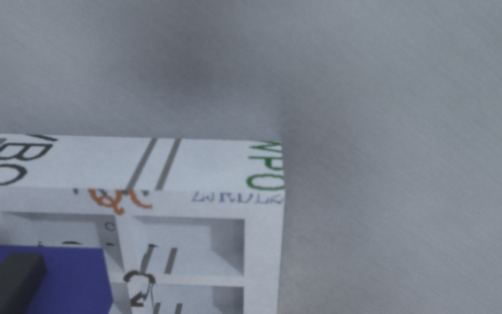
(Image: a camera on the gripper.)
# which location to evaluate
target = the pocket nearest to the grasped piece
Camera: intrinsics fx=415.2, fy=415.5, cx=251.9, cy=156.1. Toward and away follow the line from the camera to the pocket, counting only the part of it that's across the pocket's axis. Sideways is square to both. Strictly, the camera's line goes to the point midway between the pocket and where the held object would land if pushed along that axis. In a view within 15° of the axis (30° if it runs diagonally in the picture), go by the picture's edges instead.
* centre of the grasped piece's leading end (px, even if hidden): (55, 271)
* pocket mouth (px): (65, 243)
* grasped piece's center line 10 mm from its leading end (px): (33, 308)
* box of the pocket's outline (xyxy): [0, 211, 125, 272]
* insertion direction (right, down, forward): [0.02, -0.49, 0.87]
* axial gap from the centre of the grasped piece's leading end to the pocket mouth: 7.6 mm
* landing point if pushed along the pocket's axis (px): (70, 247)
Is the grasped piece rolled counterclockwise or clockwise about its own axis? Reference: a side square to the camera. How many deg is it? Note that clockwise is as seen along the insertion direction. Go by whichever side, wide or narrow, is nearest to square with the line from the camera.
33° counterclockwise
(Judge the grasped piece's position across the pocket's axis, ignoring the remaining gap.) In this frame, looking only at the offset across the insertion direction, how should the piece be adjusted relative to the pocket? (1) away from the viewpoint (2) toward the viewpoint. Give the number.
2
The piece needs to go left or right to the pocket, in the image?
Left
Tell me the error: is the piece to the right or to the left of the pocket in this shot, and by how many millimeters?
To the right, 1.4 millimeters
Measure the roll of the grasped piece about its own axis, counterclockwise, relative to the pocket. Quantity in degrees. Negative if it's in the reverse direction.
0
